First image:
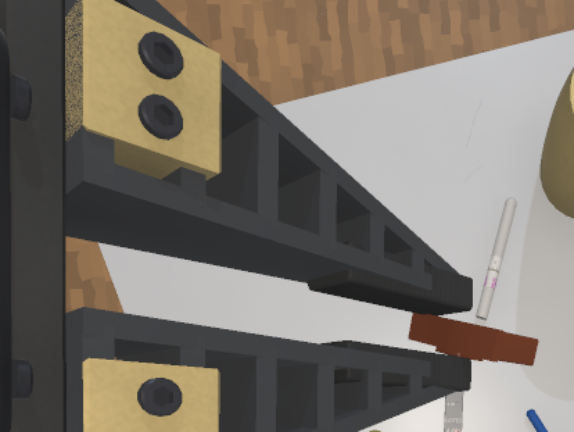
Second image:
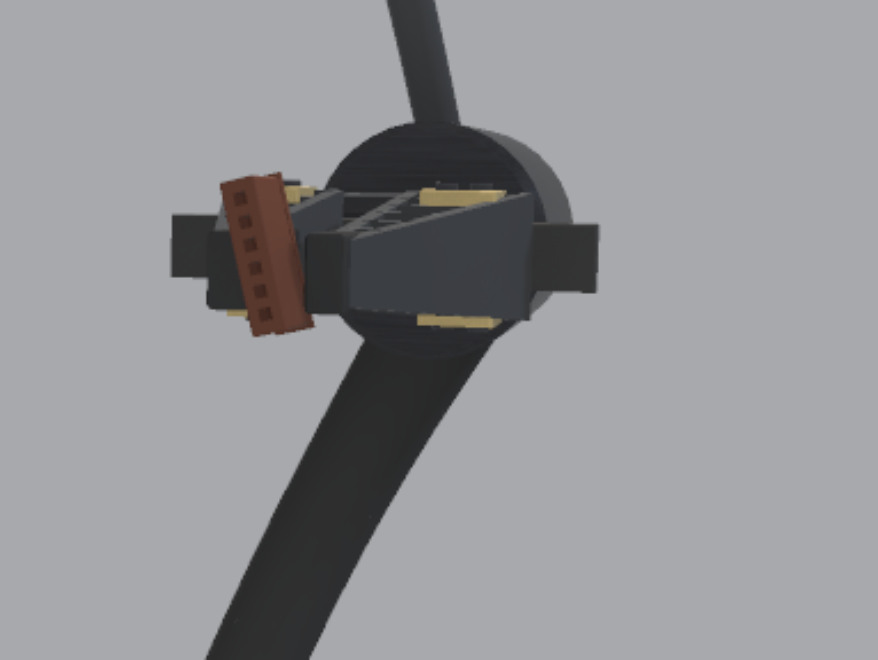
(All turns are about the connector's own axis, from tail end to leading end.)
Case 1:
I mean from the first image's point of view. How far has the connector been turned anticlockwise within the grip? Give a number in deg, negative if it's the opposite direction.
-14.2

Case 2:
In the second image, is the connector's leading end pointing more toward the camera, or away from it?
toward
